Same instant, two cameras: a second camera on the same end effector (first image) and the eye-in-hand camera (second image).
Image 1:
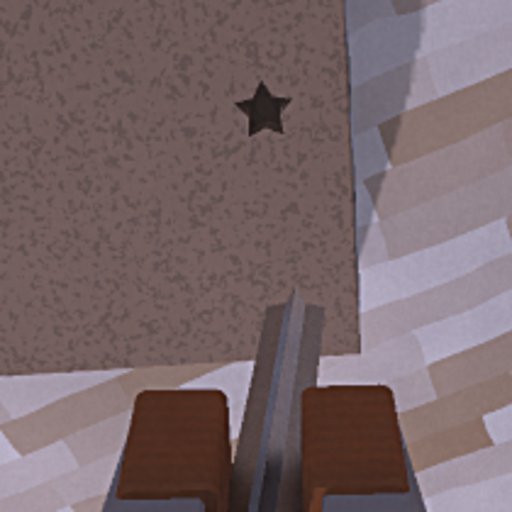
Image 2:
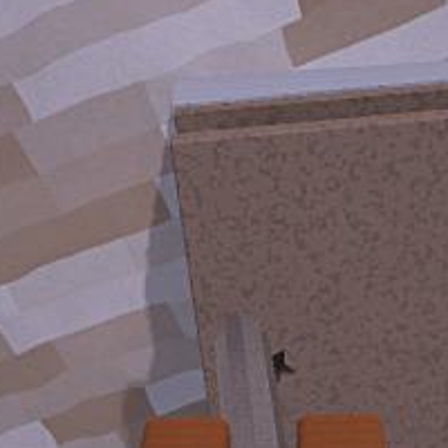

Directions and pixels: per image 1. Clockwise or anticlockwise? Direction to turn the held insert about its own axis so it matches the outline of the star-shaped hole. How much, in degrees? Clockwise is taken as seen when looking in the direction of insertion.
3.3° anticlockwise
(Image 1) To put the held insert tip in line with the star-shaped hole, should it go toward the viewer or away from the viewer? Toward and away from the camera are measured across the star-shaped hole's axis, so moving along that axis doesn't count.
toward
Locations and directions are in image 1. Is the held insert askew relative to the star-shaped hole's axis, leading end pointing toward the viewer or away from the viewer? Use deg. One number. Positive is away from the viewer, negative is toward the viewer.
1.0
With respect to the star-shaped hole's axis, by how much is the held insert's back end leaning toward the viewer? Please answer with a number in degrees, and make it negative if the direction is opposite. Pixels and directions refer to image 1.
1.0
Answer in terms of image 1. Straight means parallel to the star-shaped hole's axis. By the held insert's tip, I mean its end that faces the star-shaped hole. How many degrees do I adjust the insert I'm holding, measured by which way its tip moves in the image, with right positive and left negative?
-3.2°
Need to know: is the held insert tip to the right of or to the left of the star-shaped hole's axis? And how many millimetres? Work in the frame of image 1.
7 mm right
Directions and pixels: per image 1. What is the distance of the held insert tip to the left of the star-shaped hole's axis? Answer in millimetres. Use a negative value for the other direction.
-7
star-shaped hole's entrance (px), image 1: (263, 111)
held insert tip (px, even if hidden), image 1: (296, 314)
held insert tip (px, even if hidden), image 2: (241, 329)
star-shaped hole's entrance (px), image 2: (272, 368)
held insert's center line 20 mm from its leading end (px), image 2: (249, 394)
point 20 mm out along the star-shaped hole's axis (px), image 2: (275, 422)
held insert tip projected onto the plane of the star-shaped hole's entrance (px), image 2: (240, 262)
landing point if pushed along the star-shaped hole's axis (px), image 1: (298, 242)
